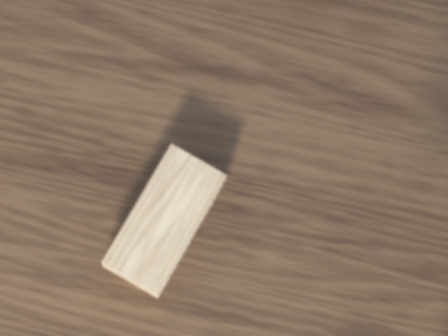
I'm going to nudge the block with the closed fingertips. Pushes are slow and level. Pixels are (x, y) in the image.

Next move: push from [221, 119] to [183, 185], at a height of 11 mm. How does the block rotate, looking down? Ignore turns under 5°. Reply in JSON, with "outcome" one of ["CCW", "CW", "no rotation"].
{"outcome": "no rotation"}
